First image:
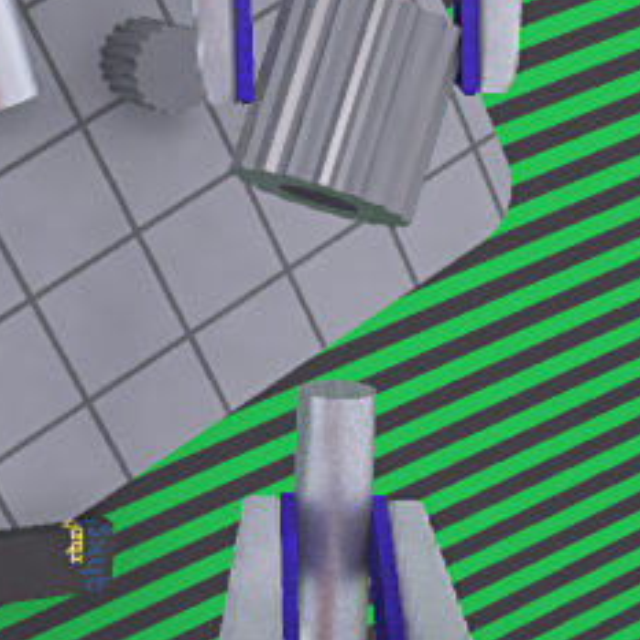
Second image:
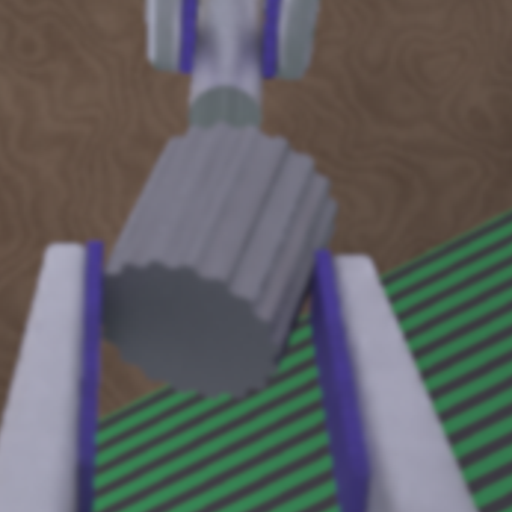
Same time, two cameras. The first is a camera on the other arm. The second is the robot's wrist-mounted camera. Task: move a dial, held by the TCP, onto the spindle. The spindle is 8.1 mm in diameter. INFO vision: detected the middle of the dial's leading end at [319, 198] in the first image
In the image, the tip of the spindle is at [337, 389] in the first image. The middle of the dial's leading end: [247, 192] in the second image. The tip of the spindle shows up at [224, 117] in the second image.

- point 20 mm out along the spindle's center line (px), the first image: [344, 198]
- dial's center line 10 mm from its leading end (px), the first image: [348, 103]
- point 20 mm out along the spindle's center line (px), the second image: [219, 210]
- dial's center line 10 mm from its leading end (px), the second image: [215, 261]
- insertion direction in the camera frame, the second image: [0.11, -0.43, 0.90]
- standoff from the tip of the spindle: 20.4 mm
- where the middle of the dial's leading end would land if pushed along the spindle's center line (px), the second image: [250, 98]
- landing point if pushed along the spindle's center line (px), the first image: [311, 395]
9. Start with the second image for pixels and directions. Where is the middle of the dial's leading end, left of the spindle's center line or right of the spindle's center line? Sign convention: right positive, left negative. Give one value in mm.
2.7
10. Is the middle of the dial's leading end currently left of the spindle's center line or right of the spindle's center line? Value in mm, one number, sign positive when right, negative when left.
2.7
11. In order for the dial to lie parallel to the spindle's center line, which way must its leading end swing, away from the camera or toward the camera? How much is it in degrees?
16° away
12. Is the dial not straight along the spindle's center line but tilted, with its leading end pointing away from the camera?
no
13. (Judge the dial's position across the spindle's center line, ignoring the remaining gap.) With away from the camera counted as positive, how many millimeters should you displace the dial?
2.6 mm
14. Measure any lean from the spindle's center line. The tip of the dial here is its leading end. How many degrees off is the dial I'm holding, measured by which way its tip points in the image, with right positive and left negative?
16°
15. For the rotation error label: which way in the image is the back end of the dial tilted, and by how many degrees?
Left, 16°
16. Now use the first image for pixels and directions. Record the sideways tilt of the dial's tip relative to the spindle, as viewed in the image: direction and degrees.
Left, 15°
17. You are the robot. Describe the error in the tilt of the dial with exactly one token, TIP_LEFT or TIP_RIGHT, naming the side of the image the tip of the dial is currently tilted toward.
TIP_LEFT
